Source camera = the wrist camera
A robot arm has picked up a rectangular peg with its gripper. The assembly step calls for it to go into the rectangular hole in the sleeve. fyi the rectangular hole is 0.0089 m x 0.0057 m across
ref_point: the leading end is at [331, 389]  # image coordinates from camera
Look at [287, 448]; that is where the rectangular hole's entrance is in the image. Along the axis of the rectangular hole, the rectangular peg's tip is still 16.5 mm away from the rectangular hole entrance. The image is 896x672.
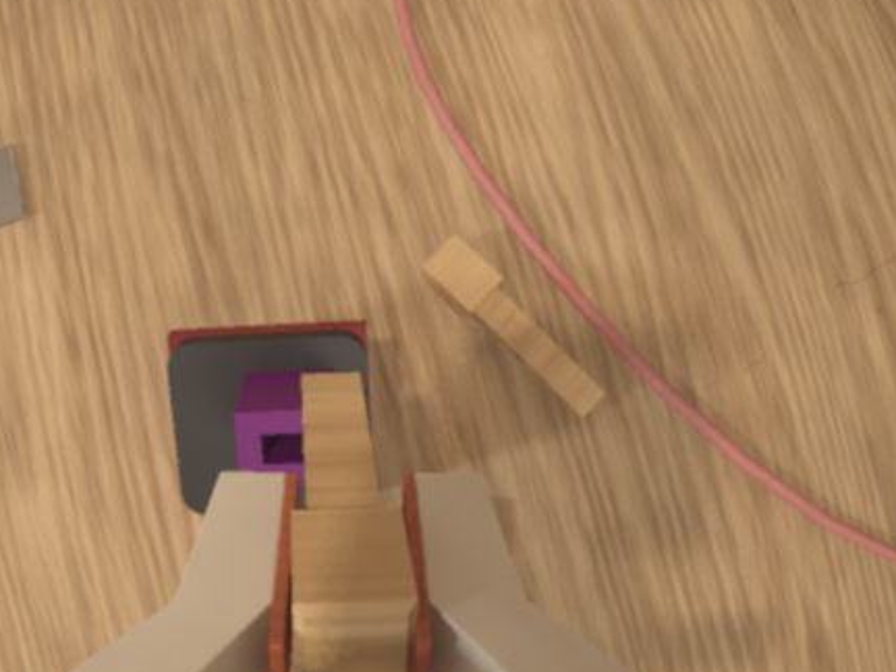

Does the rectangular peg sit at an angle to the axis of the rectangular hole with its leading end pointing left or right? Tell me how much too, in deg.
3° left
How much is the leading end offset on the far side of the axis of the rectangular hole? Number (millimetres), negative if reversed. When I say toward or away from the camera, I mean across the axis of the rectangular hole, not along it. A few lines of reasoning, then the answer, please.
Leading end at [331, 389], rectangular hole at [287, 448]
Gap along the axis ≈ 16.5 mm
Pushed straight in, it lands at [330, 358]
Its miss has a component of 92.7 px closer to the camera
Scale that way ≈ 5.53 px/mm
Offset = 92.7 / 5.53 = 16.8 mm
=> -16.8
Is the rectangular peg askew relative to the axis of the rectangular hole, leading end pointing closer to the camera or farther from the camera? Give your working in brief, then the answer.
If it were straight, the rectangular peg would be seen about 19° from end-on
It's seen about 28° from end-on
Its rear end leans 28 - 19 = 9° farther from the camera, so its leading end points closer to the camera
=> closer
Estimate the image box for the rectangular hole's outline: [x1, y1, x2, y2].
[260, 432, 313, 465]
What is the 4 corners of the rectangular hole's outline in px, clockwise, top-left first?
[260, 434], [311, 432], [313, 462], [262, 465]
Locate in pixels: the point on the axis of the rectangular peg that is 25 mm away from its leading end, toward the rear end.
[339, 482]
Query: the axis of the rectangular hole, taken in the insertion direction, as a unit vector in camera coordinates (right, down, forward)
[-0.03, -0.33, 0.94]
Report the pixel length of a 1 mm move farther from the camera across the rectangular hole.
5.3
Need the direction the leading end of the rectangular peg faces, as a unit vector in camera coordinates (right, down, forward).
[-0.06, -0.48, 0.88]
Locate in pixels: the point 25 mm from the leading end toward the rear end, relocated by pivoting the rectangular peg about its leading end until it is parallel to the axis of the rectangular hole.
[332, 453]
